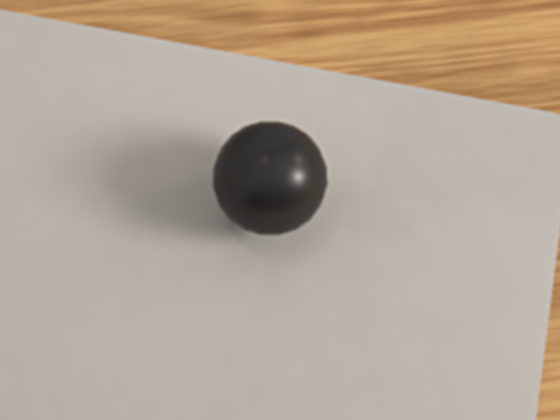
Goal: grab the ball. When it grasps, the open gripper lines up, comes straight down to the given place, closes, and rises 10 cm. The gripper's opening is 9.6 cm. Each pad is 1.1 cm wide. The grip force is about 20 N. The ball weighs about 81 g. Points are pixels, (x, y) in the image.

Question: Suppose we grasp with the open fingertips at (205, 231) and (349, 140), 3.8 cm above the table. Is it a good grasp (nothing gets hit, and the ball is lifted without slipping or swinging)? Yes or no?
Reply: Yes
